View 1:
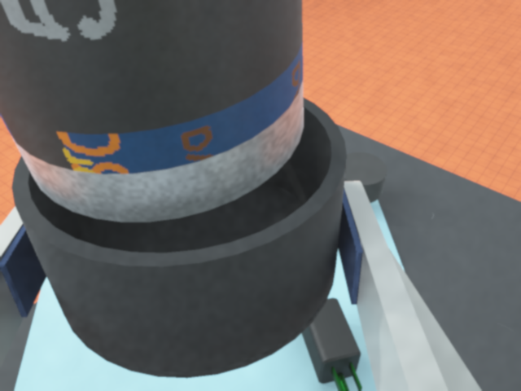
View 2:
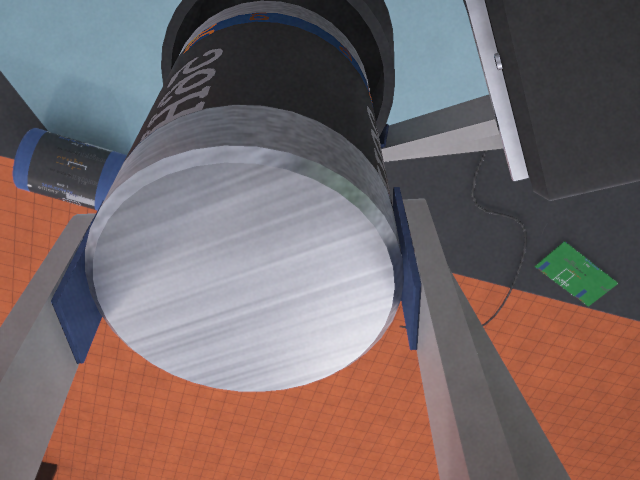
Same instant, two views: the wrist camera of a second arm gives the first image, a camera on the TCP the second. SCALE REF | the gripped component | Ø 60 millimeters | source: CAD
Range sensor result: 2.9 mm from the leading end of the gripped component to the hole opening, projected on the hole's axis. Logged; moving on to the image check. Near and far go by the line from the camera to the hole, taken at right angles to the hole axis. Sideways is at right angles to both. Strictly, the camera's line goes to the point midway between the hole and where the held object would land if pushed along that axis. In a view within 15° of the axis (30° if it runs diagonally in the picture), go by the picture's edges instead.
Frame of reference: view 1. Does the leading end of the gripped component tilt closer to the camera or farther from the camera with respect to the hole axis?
Farther
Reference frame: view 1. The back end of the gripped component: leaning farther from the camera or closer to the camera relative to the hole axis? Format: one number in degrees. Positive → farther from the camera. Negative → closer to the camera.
-5
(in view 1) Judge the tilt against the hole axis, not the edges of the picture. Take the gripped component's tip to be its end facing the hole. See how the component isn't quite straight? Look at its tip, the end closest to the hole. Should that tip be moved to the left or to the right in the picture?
Left
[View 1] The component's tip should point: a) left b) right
a
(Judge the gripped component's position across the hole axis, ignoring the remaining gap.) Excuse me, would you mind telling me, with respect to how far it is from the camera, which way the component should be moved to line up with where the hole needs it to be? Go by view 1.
Nearer the camera
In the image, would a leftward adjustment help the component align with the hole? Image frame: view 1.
No
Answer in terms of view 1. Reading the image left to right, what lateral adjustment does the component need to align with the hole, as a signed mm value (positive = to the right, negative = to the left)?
+2.3 mm
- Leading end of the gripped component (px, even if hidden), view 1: [170, 130]
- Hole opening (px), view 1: [183, 147]
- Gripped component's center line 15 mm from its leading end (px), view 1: [155, 70]
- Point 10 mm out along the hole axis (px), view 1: [177, 107]
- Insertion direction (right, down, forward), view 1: [0.03, 0.78, 0.63]
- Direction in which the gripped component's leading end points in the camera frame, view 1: [0.07, 0.72, 0.69]
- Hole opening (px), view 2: [276, 85]
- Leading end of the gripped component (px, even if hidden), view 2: [271, 100]
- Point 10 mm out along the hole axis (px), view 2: [271, 97]
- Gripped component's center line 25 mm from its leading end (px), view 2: [266, 136]
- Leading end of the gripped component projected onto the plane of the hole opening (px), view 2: [273, 96]
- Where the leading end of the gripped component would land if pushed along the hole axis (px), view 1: [172, 141]
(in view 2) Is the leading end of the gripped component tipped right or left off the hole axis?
Left
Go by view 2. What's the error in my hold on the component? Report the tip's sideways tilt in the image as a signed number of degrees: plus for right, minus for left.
-5°
